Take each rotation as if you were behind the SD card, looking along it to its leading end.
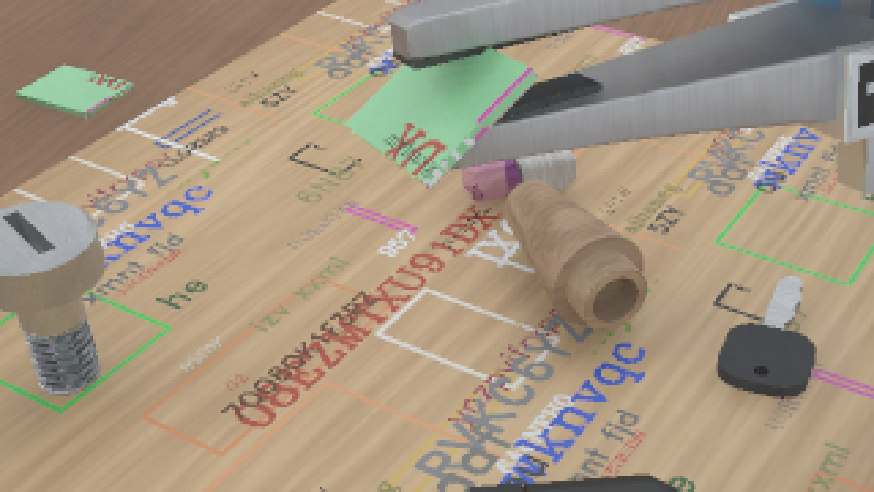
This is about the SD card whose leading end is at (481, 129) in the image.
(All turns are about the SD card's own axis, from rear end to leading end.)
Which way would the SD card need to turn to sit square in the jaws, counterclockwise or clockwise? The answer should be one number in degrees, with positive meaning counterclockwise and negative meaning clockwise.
32
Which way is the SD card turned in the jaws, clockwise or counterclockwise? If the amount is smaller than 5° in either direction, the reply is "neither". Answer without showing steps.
Clockwise
